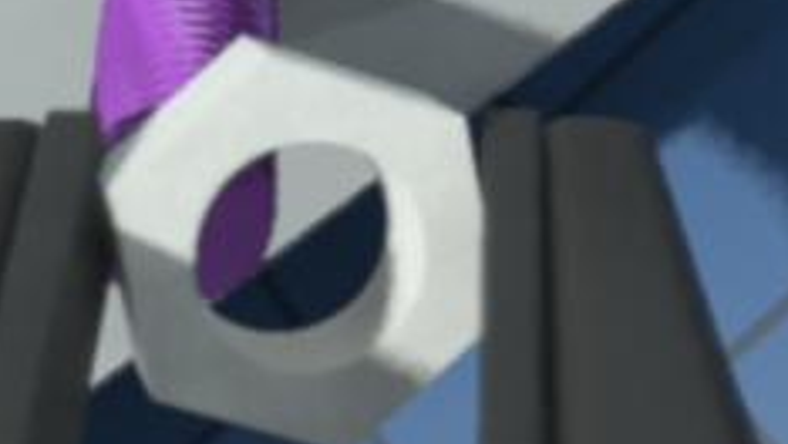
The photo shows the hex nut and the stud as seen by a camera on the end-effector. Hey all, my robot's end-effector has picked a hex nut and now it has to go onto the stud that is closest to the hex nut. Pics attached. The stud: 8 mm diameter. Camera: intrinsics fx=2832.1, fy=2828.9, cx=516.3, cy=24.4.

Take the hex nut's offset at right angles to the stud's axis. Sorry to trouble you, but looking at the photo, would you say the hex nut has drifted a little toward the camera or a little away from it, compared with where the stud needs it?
toward
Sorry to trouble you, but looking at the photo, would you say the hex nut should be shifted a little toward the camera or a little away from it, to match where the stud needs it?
away
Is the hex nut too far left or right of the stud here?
right
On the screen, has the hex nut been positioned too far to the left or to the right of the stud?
It has been positioned too far to the right.
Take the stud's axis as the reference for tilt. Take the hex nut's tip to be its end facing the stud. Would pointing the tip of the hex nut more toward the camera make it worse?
No
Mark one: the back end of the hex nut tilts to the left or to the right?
right
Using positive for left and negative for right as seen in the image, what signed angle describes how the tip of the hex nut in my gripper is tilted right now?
8.2°
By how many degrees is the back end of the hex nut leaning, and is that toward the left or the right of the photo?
8.2°, toward the right.
